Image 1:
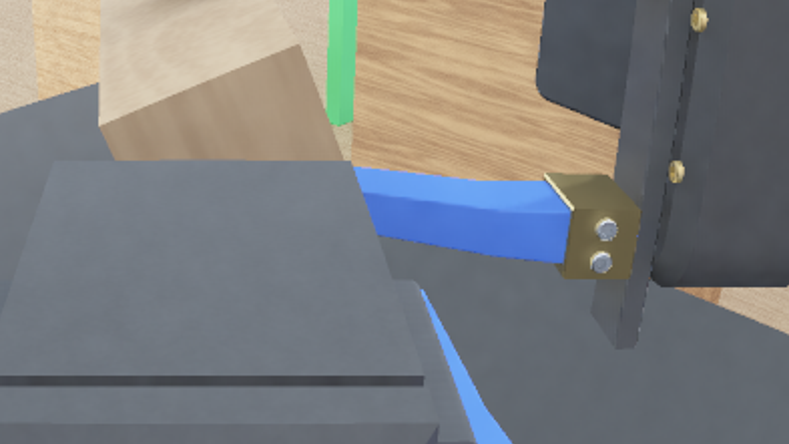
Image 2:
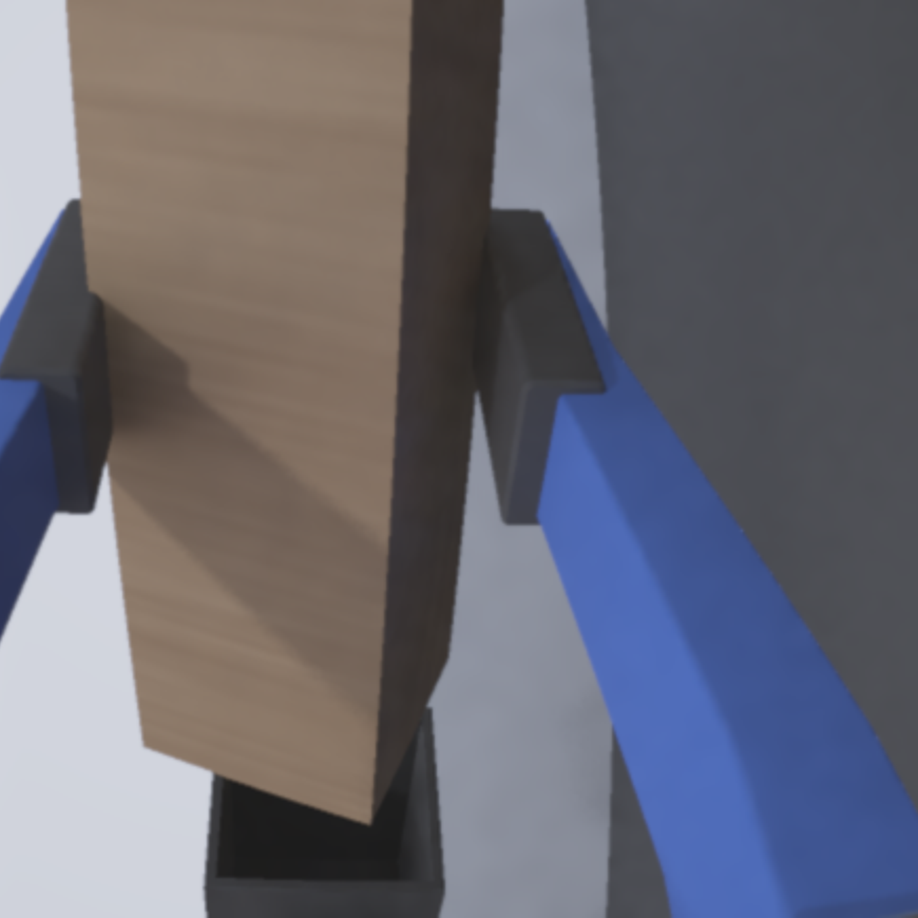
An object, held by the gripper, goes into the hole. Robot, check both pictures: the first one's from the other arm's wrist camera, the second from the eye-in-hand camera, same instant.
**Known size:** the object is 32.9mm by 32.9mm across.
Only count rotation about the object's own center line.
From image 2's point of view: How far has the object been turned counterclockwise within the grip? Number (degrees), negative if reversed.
-22

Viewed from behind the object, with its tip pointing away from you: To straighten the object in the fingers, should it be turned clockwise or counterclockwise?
Counterclockwise

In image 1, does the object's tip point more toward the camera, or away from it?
Toward
